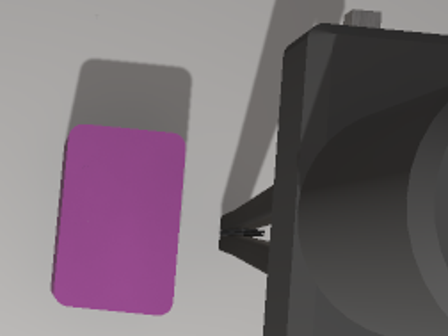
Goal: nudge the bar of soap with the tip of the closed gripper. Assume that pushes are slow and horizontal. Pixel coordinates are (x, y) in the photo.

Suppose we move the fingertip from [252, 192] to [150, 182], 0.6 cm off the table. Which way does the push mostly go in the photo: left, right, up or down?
left

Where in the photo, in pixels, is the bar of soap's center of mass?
[115, 220]

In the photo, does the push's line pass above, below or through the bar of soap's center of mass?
Above it

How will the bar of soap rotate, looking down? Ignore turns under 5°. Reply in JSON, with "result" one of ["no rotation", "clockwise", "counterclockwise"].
{"result": "counterclockwise"}
